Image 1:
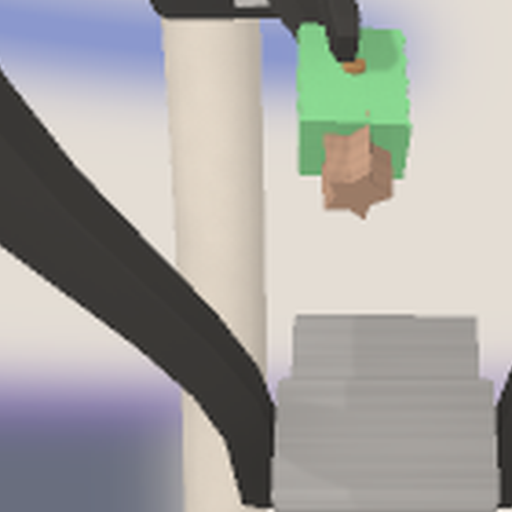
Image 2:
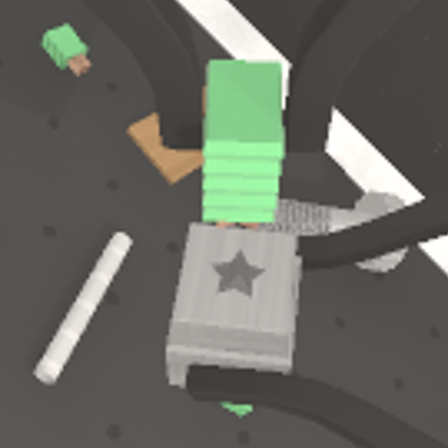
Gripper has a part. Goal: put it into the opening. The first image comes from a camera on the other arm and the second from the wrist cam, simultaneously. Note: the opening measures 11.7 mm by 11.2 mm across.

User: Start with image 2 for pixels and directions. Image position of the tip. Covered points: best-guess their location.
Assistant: (237, 207)
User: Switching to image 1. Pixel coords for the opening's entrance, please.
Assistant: (385, 362)
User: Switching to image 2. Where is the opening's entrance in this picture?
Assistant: (237, 274)
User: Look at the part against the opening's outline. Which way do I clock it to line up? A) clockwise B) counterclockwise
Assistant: A
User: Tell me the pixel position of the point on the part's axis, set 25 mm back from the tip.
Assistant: (243, 119)
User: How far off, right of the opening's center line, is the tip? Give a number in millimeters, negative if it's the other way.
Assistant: -0.2
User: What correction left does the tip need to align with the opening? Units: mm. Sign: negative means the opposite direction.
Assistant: -0.2
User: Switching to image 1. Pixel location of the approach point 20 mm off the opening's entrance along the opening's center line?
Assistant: (385, 249)
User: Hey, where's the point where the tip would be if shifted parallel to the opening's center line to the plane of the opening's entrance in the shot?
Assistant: (353, 361)
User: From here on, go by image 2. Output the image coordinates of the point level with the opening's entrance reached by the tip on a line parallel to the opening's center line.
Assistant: (235, 294)
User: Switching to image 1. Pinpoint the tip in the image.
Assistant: (355, 196)
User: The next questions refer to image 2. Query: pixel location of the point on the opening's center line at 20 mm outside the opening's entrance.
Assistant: (238, 219)
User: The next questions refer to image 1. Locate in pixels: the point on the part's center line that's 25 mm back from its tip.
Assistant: (350, 75)
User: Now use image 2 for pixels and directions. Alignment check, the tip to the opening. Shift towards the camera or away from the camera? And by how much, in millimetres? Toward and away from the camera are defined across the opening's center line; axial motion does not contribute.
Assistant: away, 4.6 mm
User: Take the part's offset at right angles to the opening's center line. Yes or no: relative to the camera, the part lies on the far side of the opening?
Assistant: No
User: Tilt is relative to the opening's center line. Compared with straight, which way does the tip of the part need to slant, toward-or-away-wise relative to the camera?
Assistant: Toward the camera
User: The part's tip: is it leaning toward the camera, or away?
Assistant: away
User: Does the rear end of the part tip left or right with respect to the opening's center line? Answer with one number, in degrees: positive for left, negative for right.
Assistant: -1
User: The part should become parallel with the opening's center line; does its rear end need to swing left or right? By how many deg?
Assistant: left, 1°
